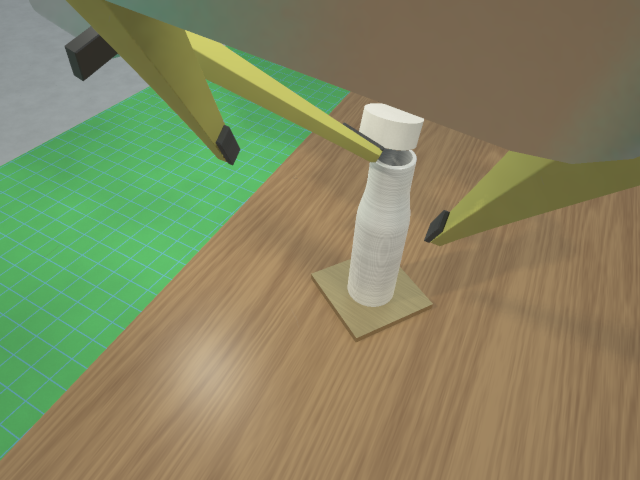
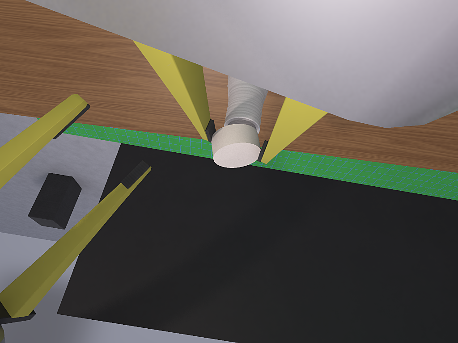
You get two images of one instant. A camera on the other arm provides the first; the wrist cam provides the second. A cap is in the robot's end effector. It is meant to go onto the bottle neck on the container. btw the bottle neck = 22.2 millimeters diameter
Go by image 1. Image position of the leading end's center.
(387, 139)
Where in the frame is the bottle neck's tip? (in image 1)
(394, 155)
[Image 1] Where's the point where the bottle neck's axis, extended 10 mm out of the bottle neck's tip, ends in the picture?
(397, 137)
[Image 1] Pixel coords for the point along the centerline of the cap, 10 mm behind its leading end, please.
(392, 118)
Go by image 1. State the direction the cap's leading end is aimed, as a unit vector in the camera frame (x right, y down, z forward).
[-0.17, 0.85, 0.49]
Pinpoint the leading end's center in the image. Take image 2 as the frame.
(234, 137)
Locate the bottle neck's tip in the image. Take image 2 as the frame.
(241, 129)
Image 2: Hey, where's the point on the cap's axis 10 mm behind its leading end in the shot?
(236, 152)
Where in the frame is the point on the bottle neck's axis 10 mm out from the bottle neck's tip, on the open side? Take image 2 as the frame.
(239, 142)
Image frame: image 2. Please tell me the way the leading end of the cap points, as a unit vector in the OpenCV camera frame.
[-0.12, -0.88, 0.46]
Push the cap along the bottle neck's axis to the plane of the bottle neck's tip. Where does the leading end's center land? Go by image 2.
(236, 124)
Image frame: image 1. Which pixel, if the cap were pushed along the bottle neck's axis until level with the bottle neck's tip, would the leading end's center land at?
(384, 156)
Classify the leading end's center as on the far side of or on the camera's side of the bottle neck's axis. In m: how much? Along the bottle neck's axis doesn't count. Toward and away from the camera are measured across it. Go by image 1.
Camera's side, 0.002 m
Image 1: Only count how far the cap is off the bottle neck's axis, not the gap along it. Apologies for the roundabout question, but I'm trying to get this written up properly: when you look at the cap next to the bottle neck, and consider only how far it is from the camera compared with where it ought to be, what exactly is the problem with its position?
It's too close to the camera
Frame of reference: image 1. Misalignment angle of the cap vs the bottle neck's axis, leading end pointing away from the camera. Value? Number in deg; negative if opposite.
-14
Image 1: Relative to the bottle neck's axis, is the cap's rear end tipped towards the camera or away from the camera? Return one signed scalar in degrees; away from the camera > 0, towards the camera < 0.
14
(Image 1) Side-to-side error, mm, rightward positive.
-4 mm
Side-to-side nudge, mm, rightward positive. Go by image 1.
4 mm
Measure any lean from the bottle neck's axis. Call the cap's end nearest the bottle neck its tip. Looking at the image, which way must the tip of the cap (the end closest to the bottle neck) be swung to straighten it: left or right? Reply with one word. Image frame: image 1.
right
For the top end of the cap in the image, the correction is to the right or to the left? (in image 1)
left
